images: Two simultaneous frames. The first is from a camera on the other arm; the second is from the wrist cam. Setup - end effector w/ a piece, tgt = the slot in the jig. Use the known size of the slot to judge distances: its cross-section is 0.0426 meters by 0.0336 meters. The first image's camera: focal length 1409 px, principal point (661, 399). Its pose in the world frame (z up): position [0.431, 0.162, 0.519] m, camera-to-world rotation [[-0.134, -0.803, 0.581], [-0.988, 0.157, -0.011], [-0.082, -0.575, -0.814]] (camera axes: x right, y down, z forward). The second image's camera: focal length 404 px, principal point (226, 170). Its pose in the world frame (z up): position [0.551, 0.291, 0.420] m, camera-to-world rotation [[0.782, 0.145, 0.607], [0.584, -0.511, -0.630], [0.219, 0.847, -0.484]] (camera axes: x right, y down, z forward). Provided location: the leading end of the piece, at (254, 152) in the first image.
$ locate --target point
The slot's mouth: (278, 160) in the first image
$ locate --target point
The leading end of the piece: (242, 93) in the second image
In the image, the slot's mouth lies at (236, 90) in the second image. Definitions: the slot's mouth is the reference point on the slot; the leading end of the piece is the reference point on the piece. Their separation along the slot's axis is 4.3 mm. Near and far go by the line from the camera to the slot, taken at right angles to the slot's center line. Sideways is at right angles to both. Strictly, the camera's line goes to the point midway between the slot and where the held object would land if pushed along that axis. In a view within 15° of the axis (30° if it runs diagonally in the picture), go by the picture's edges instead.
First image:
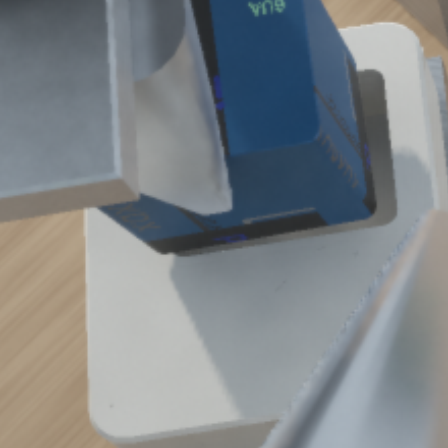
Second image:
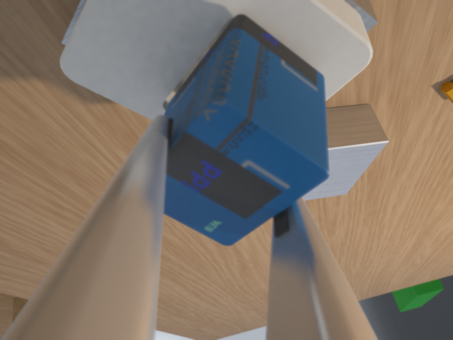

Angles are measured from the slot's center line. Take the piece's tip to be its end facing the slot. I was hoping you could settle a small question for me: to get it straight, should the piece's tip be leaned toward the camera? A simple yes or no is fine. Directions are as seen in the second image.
Yes

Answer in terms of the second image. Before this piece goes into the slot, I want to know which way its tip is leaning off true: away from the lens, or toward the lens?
Away from the lens

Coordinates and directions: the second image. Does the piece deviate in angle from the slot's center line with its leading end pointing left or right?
Right

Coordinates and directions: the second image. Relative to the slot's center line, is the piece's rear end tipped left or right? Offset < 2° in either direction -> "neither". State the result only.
Left

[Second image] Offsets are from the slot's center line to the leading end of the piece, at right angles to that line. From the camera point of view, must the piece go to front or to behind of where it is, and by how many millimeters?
To behind, 2.6 mm

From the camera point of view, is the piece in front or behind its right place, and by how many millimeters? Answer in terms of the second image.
In front, 2.6 mm

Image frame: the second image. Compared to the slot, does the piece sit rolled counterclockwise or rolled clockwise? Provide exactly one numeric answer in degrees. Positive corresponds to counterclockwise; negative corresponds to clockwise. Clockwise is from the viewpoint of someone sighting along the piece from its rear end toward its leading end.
1

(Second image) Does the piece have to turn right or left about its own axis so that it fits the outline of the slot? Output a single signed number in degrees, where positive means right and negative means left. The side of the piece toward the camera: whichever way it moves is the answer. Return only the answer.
1

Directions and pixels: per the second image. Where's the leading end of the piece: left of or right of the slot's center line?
Right

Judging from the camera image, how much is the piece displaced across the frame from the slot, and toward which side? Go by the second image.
1.9 mm toward the right
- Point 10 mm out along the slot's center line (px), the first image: (262, 134)
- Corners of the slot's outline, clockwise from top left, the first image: (163, 101), (383, 66), (399, 223), (170, 259)
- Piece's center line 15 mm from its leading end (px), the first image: (229, 123)
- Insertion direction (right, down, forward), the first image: [0.04, 0.32, 0.95]
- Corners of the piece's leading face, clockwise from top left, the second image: (239, 9), (328, 78), (243, 155), (165, 106)
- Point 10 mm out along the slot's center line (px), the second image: (236, 111)
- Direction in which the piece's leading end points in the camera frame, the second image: [0.14, -0.70, 0.70]
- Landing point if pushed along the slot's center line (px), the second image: (241, 84)
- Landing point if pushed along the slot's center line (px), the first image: (262, 163)
